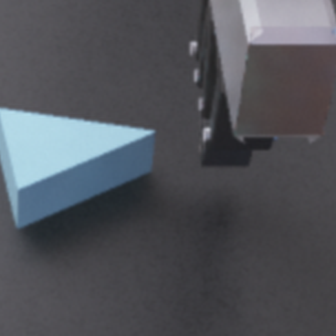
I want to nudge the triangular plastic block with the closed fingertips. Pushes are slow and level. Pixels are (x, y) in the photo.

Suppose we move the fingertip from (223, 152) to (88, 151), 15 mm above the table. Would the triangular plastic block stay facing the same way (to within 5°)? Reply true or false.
false
